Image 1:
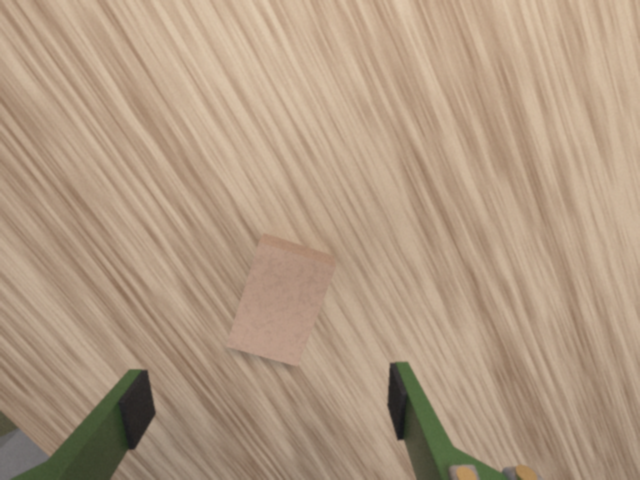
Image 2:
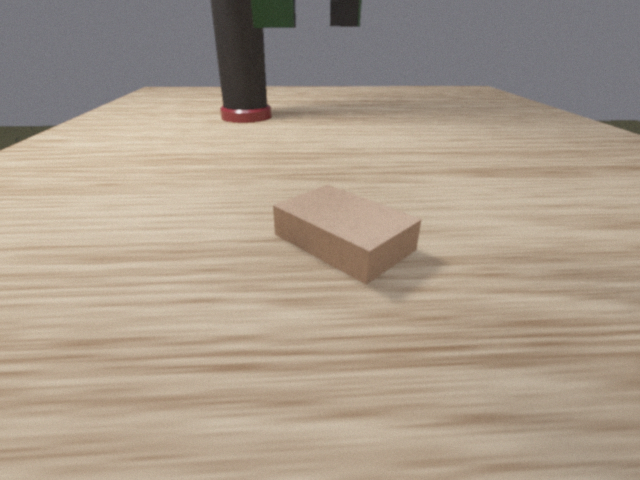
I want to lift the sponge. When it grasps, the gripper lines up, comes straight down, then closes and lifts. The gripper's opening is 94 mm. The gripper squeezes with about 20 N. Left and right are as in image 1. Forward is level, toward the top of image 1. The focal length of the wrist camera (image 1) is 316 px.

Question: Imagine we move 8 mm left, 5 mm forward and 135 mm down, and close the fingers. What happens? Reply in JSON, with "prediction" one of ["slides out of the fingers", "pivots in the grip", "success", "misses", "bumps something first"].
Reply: {"prediction": "success"}

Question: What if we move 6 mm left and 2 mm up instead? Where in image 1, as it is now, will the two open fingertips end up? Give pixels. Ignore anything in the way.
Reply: (136, 394) and (375, 387)

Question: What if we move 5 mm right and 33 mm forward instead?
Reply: (154, 316) and (407, 309)

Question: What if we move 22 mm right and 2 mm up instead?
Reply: (206, 394) and (444, 387)
